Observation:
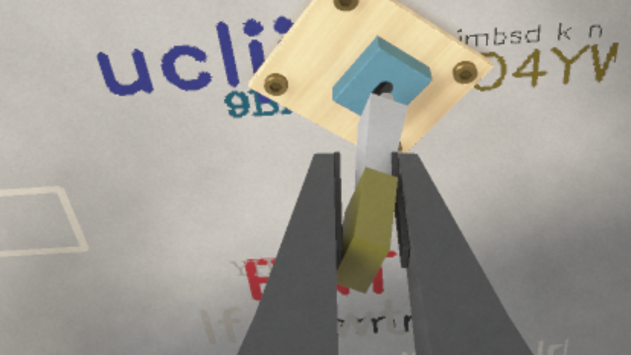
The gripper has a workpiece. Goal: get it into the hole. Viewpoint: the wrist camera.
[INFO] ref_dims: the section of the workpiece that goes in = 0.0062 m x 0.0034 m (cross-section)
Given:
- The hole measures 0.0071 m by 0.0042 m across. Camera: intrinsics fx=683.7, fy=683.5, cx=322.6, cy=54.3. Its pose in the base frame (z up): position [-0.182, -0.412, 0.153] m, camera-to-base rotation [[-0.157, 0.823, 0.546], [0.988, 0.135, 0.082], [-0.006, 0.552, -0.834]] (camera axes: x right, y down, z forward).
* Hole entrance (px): [381, 91]
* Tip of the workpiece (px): [384, 102]
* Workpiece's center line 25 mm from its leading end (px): [374, 169]
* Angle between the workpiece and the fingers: 9 degrees
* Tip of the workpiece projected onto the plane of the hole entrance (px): [382, 79]

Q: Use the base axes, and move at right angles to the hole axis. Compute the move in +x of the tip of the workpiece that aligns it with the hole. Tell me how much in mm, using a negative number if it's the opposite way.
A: +3.7

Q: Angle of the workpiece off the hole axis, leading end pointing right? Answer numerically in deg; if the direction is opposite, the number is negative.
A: +9

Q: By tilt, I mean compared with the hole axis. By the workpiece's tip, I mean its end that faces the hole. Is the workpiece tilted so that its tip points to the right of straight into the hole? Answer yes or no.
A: yes

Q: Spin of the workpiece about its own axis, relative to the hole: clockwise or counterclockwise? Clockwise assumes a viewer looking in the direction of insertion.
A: Counterclockwise

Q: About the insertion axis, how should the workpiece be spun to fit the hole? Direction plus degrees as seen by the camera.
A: CW 18°

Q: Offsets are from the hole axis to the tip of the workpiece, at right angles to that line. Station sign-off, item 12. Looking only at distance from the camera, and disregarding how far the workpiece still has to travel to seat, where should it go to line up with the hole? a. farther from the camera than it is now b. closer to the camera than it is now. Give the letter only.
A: a

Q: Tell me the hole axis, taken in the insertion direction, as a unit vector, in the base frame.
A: [0.00, 0.00, -1.00]

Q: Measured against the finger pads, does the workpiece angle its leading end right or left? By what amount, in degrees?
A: 9 degrees right

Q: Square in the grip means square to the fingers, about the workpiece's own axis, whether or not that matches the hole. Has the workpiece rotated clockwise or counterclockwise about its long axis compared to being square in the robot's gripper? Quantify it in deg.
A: 17 degrees clockwise

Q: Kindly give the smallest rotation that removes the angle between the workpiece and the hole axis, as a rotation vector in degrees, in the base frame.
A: [-9, 0, 0]

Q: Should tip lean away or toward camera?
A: toward

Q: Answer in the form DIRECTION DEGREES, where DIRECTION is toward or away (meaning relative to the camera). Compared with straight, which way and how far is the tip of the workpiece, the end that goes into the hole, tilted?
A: away 3

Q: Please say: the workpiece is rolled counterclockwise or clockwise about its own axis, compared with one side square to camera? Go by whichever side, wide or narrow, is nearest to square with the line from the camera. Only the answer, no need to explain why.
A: Clockwise

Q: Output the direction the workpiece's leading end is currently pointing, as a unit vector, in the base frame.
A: [0.00, 0.16, -0.99]
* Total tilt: 9 degrees
